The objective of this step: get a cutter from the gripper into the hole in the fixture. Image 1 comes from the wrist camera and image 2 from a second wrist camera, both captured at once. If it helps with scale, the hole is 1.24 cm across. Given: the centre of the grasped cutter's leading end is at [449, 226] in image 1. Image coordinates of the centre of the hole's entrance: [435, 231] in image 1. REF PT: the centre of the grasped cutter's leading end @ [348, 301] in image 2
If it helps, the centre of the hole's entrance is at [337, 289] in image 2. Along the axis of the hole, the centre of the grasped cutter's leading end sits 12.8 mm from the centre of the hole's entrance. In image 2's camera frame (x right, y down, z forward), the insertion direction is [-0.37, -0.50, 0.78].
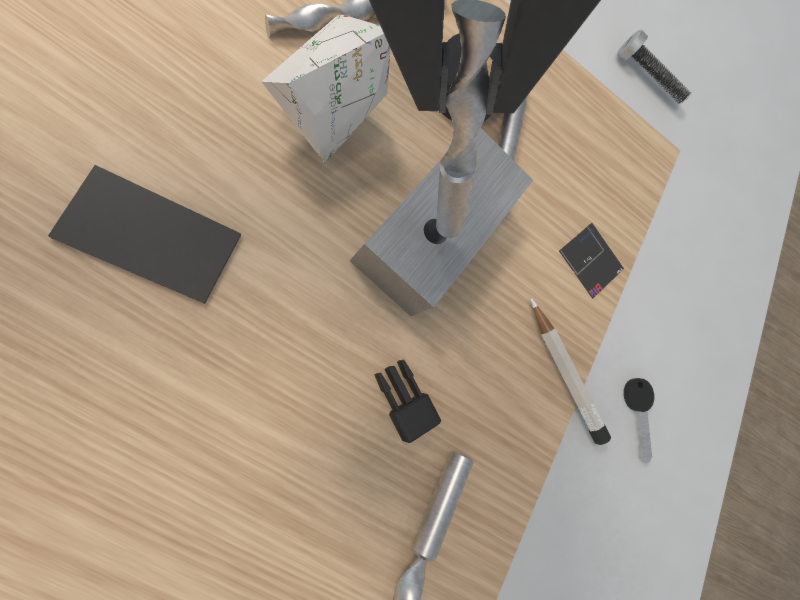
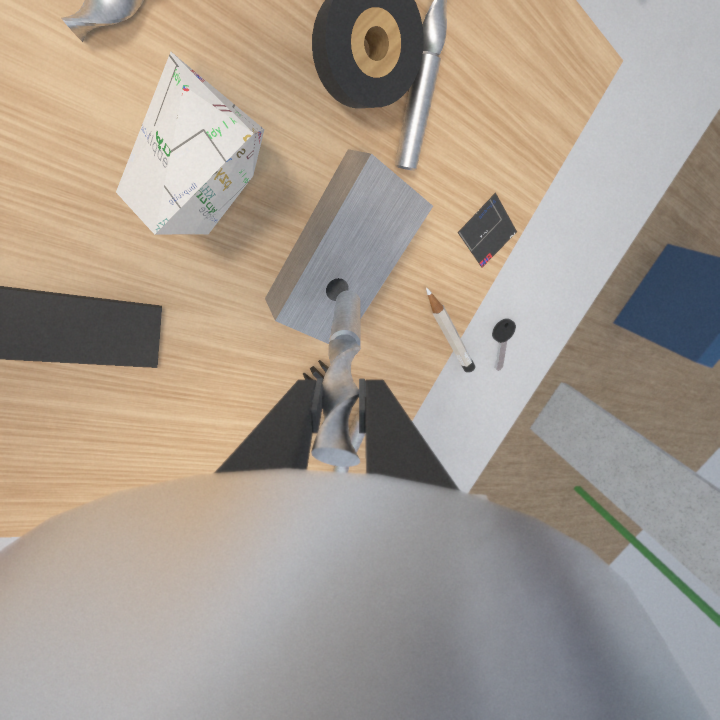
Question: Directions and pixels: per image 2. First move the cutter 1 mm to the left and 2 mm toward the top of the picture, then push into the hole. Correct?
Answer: No. Tilt the cutter's tail end 21 degrees to the right and 4 degrees toward the bottom of the picture, pivoting on its leading end. Then make that move, and slide it straight in.
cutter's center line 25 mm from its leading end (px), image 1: [453, 199]
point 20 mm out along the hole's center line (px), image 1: [454, 217]
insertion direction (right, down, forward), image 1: [-0.32, 0.17, 0.93]
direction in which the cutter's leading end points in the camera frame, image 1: [0.05, 0.27, 0.96]
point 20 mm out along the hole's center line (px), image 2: [350, 304]
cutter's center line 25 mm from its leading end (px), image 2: [346, 321]
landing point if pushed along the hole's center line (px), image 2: [339, 292]
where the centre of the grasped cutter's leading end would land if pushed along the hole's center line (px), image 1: [438, 234]

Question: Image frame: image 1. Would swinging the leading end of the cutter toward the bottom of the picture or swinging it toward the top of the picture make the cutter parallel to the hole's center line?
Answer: up

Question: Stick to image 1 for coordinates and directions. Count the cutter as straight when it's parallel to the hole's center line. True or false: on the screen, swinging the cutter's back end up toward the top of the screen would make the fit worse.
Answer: True
